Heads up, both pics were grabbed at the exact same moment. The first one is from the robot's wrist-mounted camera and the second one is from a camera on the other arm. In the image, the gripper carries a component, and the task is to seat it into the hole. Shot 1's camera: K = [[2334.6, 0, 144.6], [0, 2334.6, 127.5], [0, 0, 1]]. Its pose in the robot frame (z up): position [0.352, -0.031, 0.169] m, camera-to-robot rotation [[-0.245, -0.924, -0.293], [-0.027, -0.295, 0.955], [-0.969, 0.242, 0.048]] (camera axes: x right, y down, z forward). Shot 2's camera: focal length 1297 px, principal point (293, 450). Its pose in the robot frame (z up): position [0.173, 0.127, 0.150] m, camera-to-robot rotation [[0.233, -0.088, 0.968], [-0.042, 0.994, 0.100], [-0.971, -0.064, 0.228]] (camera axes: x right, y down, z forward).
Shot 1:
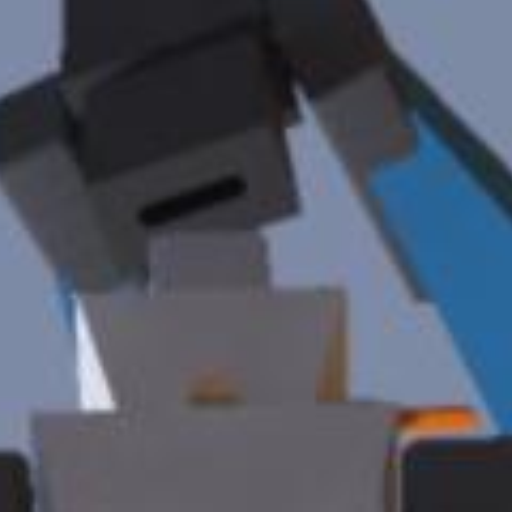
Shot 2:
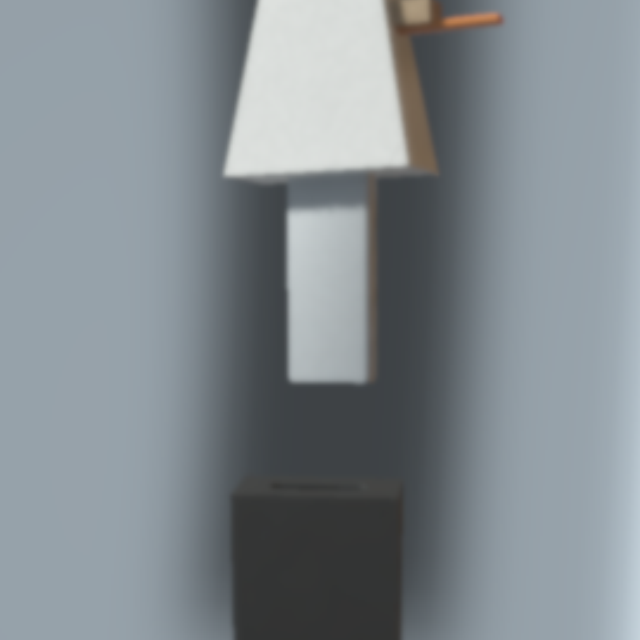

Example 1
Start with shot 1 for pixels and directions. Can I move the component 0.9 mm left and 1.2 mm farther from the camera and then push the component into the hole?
No. Tilt the component's back end 5.0 deg farther from the camera, pivoting on its tip. Turn it 17.9 deg counterclockwise, as seen from its back end. Then make that move, and guide it straight in.
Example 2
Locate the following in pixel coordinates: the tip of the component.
(209, 241)
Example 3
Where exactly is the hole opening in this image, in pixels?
(193, 201)
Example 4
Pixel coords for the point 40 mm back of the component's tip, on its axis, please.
(216, 491)
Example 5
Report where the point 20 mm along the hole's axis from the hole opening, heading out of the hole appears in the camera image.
(206, 321)
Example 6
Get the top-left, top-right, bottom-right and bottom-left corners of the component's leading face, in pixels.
(155, 234), (263, 230), (263, 248), (156, 252)
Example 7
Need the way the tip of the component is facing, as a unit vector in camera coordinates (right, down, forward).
[0.02, -0.32, 0.95]
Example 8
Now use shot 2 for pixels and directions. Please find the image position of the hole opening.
(318, 486)
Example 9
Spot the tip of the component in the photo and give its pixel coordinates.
(331, 381)
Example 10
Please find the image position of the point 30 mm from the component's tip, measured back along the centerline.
(330, 51)
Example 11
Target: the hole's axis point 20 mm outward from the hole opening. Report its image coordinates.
(317, 272)
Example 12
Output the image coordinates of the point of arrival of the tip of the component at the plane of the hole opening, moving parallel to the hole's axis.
(332, 484)
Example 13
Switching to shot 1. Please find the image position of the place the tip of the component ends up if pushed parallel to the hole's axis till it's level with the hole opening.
(203, 186)
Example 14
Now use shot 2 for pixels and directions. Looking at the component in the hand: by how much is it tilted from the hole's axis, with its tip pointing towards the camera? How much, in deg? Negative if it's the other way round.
5.4
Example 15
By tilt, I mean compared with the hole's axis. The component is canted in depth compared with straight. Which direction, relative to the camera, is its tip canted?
Toward the camera
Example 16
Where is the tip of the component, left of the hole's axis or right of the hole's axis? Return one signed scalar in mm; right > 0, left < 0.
1.3
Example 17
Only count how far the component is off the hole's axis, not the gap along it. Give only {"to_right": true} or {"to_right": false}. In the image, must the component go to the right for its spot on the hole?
{"to_right": false}
